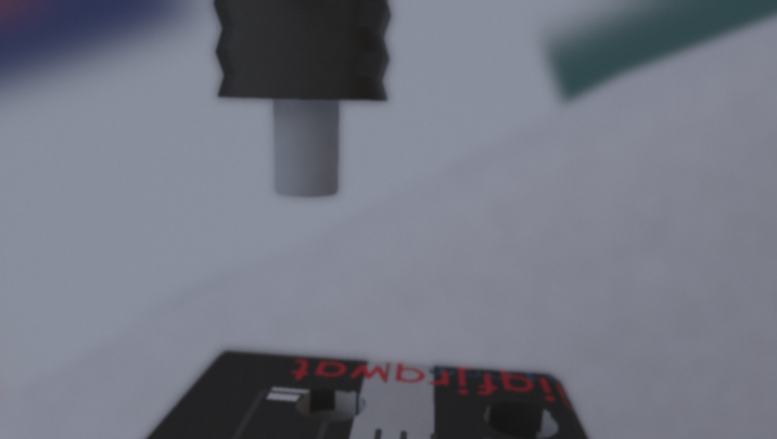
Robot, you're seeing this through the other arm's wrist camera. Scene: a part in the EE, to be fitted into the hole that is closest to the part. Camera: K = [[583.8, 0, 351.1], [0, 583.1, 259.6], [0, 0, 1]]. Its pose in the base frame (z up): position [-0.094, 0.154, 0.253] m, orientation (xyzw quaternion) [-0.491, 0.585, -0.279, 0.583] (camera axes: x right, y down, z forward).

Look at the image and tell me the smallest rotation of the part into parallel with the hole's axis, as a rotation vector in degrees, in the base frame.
[0, 0, 0]
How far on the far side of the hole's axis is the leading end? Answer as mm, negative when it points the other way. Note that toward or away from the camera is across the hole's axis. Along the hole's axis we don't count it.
2.9
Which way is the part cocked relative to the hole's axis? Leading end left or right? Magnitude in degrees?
0.0 degrees
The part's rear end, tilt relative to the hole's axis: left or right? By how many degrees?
0.0 degrees
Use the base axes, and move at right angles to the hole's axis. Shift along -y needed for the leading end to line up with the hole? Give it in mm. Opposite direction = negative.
3.0
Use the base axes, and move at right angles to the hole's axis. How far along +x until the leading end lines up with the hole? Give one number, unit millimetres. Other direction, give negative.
-2.3
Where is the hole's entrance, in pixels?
(330, 403)
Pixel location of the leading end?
(306, 193)
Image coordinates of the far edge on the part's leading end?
(307, 188)
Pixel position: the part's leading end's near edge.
(305, 198)
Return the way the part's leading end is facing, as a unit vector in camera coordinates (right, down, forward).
[-0.02, 0.97, 0.26]
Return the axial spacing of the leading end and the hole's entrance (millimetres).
22.9
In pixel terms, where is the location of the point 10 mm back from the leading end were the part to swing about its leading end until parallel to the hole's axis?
(306, 94)
